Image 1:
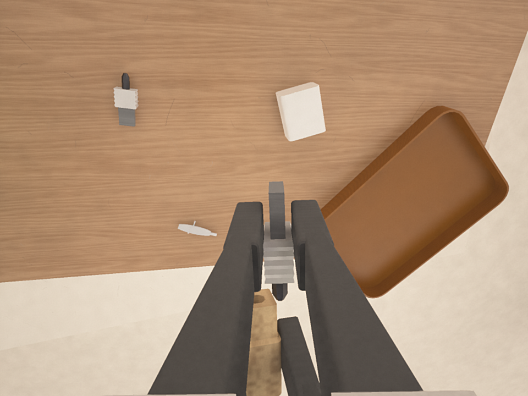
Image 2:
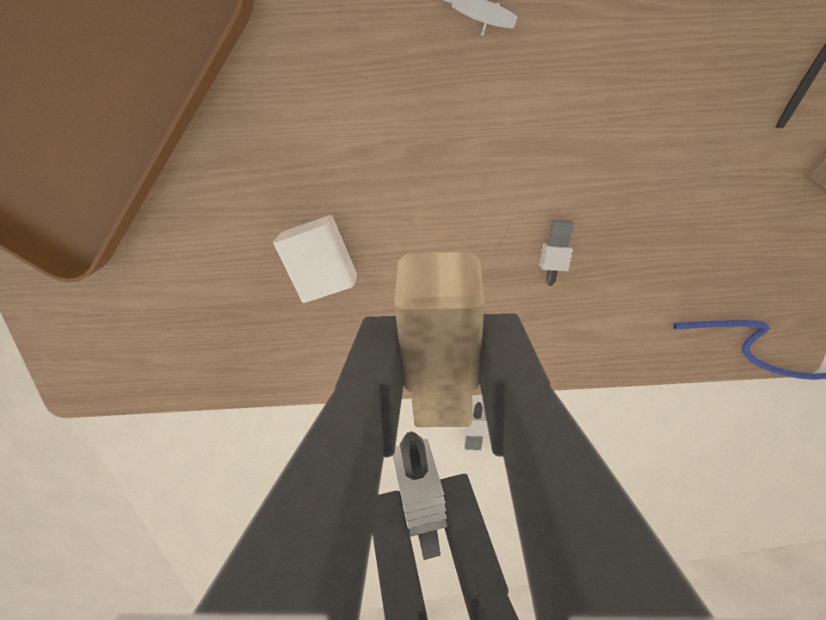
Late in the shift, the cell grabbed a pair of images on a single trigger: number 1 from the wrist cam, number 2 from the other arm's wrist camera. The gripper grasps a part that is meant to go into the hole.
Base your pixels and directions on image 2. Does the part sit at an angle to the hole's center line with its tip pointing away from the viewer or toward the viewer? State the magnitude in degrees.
away, 7.3 degrees
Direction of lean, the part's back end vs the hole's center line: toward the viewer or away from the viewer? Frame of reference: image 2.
toward
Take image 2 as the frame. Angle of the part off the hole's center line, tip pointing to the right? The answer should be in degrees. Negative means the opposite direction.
-2.5
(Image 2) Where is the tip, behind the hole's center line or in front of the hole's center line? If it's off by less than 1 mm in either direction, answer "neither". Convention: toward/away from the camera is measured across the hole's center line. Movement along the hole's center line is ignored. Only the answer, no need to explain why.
in front
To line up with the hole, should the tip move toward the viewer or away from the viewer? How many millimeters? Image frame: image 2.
away, 7 mm
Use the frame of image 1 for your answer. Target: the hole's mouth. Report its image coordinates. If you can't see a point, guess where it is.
(256, 298)
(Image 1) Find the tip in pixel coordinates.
(280, 298)
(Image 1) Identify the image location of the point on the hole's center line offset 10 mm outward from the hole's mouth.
(255, 276)
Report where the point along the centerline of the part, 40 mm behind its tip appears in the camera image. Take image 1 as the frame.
(276, 207)
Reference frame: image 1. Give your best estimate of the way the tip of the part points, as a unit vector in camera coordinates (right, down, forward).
[0.04, 0.95, 0.32]
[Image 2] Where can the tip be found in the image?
(410, 436)
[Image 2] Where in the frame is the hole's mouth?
(442, 403)
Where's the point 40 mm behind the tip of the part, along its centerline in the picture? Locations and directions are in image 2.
(424, 522)
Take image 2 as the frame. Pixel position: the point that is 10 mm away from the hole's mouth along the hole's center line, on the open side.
(443, 425)
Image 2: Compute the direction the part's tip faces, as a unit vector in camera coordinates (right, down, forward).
[-0.10, -0.81, -0.57]
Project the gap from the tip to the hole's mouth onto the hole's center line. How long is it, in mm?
3 mm
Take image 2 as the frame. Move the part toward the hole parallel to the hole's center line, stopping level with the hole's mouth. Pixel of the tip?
(409, 429)
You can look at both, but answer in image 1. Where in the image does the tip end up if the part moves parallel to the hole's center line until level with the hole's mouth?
(280, 305)
